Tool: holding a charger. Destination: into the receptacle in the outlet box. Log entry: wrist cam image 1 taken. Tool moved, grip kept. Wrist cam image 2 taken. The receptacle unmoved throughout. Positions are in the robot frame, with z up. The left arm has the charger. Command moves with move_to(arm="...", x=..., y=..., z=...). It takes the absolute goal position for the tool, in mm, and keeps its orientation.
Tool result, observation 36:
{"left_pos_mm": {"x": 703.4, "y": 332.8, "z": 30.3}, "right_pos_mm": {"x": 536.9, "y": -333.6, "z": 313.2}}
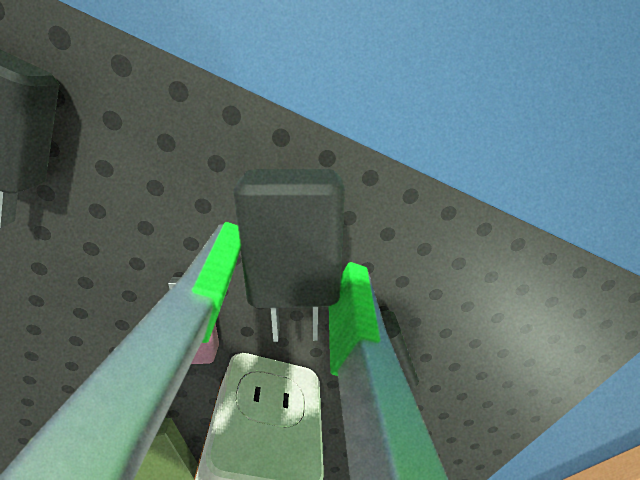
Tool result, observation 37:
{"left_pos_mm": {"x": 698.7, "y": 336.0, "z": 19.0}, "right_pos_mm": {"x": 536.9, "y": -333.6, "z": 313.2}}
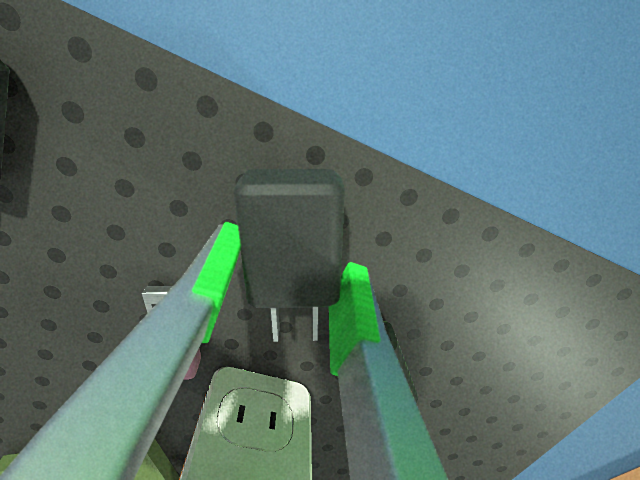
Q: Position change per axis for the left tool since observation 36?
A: {"x": -4.7, "y": 3.2, "z": -11.3}
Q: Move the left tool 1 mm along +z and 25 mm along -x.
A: move_to(arm="left", x=673.7, y=336.0, z=20.0)
